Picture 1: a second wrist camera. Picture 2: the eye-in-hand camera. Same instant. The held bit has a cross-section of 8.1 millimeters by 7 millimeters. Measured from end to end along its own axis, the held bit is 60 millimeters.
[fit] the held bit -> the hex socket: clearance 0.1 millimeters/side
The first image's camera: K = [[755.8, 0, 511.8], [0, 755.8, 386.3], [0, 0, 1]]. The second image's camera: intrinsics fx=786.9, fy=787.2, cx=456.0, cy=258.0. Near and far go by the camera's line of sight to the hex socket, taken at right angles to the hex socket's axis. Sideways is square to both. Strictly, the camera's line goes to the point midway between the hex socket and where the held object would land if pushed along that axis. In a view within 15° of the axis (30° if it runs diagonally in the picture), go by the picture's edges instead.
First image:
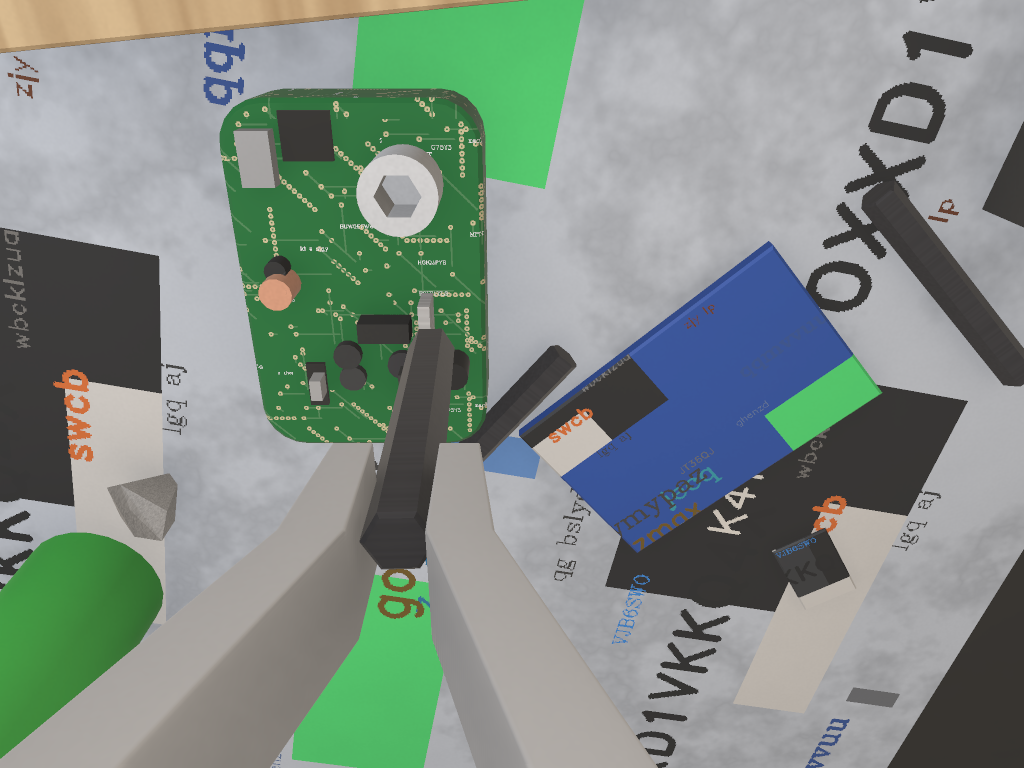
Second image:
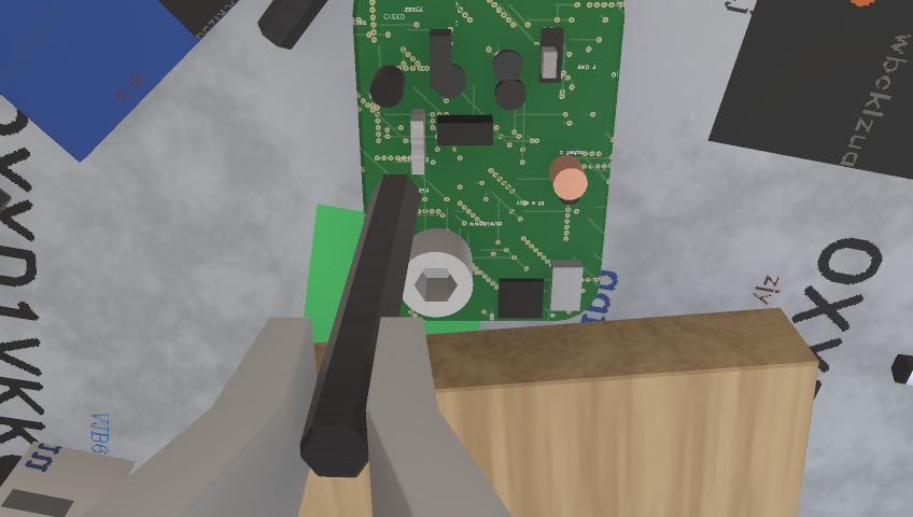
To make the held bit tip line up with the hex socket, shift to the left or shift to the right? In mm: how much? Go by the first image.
14.5 mm left
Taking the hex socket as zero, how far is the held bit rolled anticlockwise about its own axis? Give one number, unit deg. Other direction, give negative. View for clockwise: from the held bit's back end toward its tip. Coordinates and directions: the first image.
0
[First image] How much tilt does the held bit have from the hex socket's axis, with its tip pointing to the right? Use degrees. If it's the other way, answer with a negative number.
-1
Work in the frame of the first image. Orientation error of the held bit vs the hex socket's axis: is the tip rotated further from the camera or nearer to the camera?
Further
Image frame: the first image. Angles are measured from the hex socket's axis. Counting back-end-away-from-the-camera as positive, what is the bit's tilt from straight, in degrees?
-5 degrees
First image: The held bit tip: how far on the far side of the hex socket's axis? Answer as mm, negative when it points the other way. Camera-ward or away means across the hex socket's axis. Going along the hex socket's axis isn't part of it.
+19.8
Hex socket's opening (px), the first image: [397, 196]
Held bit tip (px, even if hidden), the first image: [431, 347]
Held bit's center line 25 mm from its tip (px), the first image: [421, 404]
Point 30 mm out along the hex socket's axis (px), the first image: [368, 245]
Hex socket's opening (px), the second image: [435, 285]
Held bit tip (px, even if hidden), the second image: [397, 192]
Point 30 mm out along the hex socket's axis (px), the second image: [431, 376]
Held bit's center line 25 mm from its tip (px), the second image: [378, 272]
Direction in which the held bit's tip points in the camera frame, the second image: [0.04, -0.51, 0.86]
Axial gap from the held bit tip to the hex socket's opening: 11.3 mm
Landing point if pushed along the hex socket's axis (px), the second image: [401, 168]
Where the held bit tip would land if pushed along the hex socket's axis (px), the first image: [437, 322]
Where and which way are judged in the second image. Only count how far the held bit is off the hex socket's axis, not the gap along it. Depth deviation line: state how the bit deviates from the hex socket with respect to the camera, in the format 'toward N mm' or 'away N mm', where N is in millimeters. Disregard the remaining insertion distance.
toward 23.0 mm
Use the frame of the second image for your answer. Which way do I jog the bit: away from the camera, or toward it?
away
